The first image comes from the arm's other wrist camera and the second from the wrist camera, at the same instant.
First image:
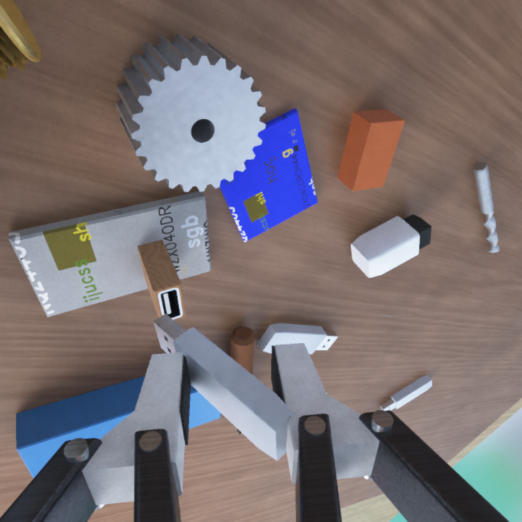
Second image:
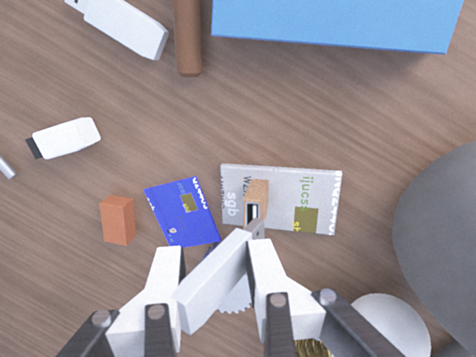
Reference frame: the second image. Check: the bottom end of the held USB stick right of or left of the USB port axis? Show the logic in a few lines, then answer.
Tip at [260, 229], USB port at [252, 215]
Gap along the axis ≈ 10.0 mm
Pushed straight in, it lands at [263, 217]
Its miss has a component of 11.0 px right
Scale that way ≈ 2.18 px/mm
Offset = 11.0 / 2.18 = 5.0 mm
Final answer: Right
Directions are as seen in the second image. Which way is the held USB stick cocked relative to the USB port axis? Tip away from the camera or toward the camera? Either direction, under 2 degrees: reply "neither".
Toward
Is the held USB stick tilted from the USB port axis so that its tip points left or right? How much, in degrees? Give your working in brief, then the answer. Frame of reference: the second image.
Tip at [260, 229]
50 mm back along its center line: [180, 316]
If it were straight, that would be at [233, 324]
The difference has a component of 54.8 px left
At about 3.36 px/mm, that's 54.8 / 3.36 = 16.3 mm
Its tail end leans asin(16.3 / 50) = 19° that way, so its tip points right
Final answer: Right, 19 degrees
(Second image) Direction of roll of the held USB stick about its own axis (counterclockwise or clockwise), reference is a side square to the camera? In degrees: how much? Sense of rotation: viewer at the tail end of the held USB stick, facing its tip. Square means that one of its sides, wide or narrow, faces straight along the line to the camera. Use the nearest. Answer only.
Counterclockwise, 34 degrees
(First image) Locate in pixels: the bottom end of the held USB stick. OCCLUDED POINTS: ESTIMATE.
[162, 330]
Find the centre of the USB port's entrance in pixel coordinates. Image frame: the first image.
[170, 304]
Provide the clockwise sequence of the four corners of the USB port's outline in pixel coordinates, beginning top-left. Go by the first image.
[160, 293], [176, 288], [180, 315], [165, 319]
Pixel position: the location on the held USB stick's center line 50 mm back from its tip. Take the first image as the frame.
[285, 437]
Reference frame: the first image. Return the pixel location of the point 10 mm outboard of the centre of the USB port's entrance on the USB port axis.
[179, 326]
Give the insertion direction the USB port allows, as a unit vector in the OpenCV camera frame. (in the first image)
[-0.41, -0.61, 0.67]
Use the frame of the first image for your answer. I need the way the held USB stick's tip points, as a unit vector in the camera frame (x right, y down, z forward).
[-0.71, -0.41, 0.57]
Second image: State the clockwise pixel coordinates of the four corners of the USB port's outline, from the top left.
[246, 203], [258, 204], [257, 228], [247, 226]
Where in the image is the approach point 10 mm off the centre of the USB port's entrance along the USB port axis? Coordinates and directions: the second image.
[248, 227]
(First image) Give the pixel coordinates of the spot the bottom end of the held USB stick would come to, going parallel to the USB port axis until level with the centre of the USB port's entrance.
[155, 308]
